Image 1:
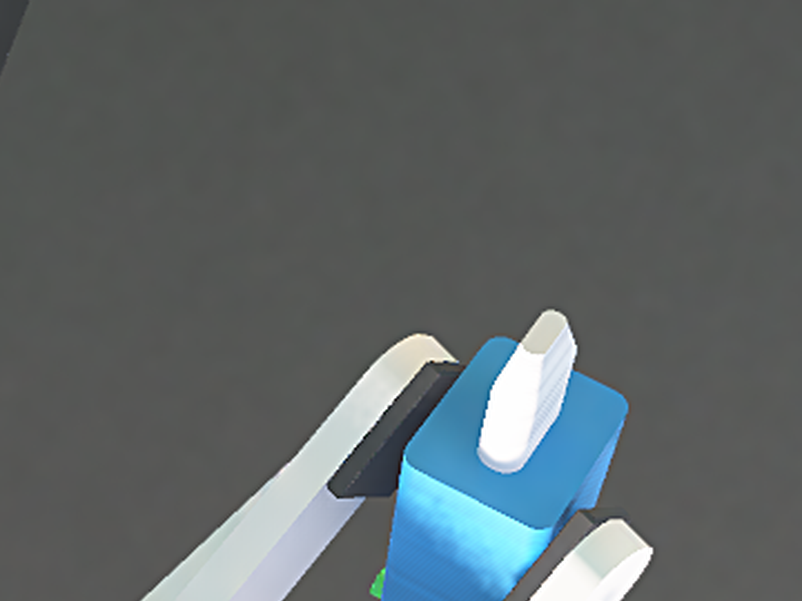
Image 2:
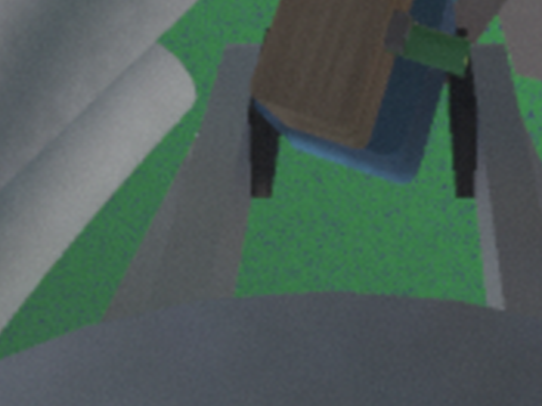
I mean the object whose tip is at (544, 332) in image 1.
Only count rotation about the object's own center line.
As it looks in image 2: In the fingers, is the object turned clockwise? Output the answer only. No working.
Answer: yes
